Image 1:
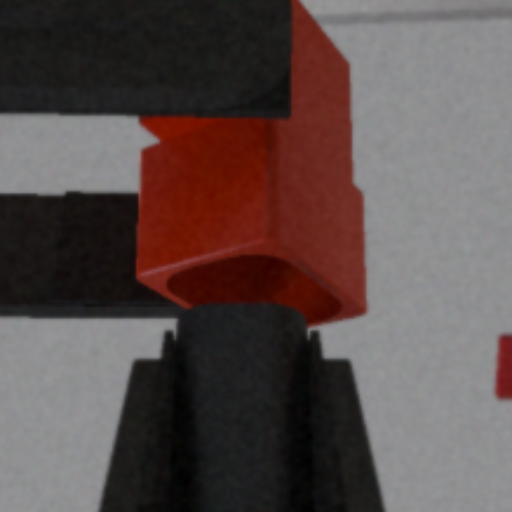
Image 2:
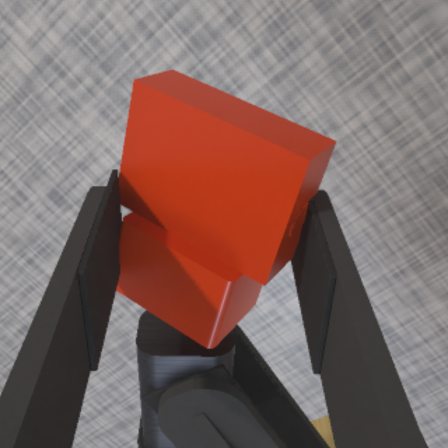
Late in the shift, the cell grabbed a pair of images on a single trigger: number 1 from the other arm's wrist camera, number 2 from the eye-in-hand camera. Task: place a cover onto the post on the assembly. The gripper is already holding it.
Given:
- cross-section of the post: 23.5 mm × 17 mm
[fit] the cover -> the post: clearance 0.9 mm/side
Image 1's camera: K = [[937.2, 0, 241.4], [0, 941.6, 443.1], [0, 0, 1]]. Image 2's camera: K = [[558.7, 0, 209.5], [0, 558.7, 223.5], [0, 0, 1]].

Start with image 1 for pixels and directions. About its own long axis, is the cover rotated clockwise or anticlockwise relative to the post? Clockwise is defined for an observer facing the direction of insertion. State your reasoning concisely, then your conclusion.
Across its leading end, its midline runs from [191, 313] to [327, 280]
Matched to the post, that would run from [177, 297] to [335, 297]
So it's rolled about 32° clockwise
Final answer: Clockwise

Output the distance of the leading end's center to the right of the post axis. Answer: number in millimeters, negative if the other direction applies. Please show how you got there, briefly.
Leading end at [256, 297], post at [241, 353]
Gap along the axis ≈ 9.3 mm
Pushed straight on, it lands at [257, 354]
Its miss has a component of 15.2 px to the right
Scale that way ≈ 7.37 px/mm
Offset = 15.2 / 7.37 = 2.1 mm
Final answer: 2.1

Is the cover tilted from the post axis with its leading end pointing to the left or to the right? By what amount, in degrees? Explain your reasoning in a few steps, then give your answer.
Leading end at [256, 297]
20 mm back along its center line: [256, 169]
If it were straight, that would be at [255, 186]
The difference has a component of 0.6 px to the right
At about 6.77 px/mm, that's 0.6 / 6.77 = 0.1 mm
Its rear end leans asin(0.1 / 20) = 0° that way
Final answer: 0°

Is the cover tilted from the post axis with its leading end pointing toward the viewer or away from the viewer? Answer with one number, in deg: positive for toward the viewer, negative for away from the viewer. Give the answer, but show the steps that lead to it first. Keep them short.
Leading end at [256, 297]
20 mm back along its center line: [256, 169]
If it were straight, that would be at [255, 186]
The difference has a component of 19.3 px toward the viewer
At about 4.74 px/mm, that's 19.3 / 4.74 = 4.1 mm
Its rear end leans asin(4.1 / 20) = 12° that way, so its leading end points away from the viewer
Final answer: -12

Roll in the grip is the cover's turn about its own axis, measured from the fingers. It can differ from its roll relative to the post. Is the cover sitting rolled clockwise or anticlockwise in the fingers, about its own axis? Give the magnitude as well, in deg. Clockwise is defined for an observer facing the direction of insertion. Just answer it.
32° clockwise
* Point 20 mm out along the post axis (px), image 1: [241, 235]
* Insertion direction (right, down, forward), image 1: [0.00, 0.90, -0.44]
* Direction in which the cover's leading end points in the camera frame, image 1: [0.00, 0.97, -0.25]
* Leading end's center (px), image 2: [185, 295]
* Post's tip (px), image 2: [185, 330]
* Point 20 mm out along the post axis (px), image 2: [185, 264]
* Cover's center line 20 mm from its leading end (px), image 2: [203, 226]
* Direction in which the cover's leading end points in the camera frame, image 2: [-0.22, 0.82, 0.53]
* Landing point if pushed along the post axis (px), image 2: [185, 324]
